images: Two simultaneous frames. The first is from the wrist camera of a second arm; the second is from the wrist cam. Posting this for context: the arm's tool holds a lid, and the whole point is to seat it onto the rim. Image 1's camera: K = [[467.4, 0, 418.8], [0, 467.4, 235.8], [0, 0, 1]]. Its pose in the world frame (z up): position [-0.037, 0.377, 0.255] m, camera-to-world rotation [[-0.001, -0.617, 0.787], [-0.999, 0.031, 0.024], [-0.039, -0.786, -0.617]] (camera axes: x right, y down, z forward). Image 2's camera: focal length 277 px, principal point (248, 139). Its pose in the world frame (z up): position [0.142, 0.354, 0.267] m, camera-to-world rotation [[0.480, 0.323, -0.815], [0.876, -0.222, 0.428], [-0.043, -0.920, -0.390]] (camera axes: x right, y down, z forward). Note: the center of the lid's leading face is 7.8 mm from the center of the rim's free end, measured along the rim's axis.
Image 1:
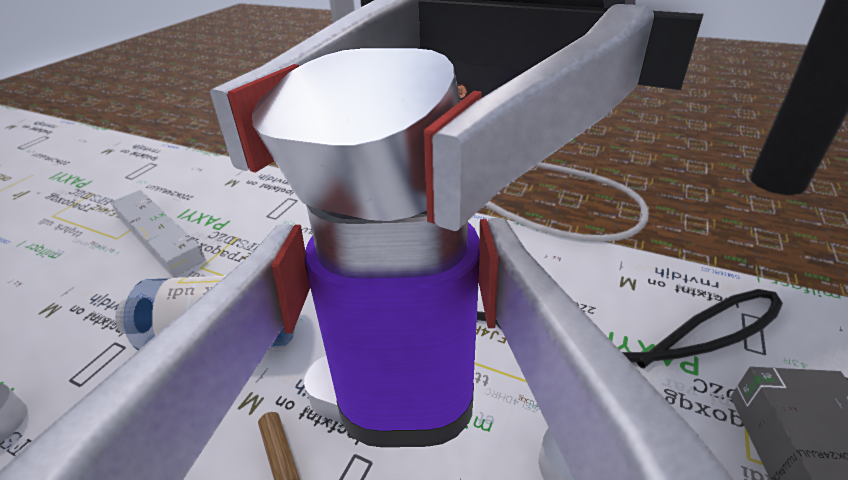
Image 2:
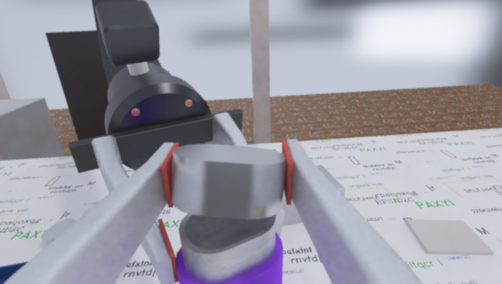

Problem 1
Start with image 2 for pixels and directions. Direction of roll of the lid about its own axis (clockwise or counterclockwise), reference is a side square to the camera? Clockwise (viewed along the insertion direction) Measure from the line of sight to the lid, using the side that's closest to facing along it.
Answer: Clockwise
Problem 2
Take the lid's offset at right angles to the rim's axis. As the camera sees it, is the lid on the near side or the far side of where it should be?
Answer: the far side
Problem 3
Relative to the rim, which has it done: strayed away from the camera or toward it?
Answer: away
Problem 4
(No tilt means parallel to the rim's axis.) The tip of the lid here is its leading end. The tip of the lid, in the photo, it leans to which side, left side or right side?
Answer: left
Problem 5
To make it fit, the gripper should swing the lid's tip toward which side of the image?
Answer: Right
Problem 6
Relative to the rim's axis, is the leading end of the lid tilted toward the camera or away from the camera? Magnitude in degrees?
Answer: Toward, 15 degrees
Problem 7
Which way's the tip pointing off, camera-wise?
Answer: Toward the camera.
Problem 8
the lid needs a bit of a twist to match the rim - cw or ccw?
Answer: ccw
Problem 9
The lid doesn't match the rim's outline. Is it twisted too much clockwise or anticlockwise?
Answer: clockwise
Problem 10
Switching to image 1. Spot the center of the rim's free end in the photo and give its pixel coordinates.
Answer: (387, 190)
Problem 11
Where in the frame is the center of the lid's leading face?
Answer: (379, 165)
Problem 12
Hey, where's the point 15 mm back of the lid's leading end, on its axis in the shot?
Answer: (356, 109)
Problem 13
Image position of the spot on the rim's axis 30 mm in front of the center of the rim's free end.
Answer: (376, 62)
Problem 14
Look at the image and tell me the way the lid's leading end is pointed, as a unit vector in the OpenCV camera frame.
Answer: [0.25, 0.65, 0.71]
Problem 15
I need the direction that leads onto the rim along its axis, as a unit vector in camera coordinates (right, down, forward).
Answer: [0.04, 0.81, 0.59]
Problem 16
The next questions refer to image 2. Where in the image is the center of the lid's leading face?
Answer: (227, 200)
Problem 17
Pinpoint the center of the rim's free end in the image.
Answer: (228, 220)
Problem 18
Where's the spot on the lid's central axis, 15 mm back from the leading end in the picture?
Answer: (230, 163)
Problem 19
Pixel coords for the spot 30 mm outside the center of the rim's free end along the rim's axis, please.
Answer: (223, 153)
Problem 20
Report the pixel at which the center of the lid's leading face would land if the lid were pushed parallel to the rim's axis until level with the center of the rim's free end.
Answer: (228, 216)
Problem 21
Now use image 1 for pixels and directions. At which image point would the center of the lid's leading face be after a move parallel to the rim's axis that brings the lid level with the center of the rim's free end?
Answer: (382, 195)
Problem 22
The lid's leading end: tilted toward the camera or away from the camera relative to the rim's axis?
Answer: Away
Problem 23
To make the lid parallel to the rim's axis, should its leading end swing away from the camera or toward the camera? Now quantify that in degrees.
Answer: Toward, 10 degrees
